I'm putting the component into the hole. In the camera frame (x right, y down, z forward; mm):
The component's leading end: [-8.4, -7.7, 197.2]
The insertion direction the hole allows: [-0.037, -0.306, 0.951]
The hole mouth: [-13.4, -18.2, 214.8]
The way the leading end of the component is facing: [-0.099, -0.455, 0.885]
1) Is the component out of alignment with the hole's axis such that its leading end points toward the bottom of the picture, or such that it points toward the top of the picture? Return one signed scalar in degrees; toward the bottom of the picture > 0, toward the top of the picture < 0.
-9
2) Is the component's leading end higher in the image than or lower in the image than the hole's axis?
Lower
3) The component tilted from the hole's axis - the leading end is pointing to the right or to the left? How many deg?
Left, 4°
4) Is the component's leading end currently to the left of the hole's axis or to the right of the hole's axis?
Right
